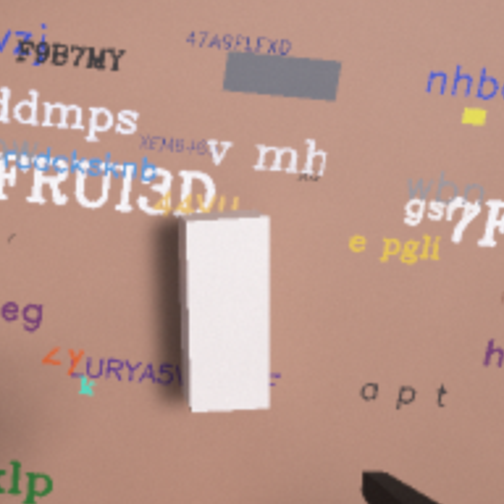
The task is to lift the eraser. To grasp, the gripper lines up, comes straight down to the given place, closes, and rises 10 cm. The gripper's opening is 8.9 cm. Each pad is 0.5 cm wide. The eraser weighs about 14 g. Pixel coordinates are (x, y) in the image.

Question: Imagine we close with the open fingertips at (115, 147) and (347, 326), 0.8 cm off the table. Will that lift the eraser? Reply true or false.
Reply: false
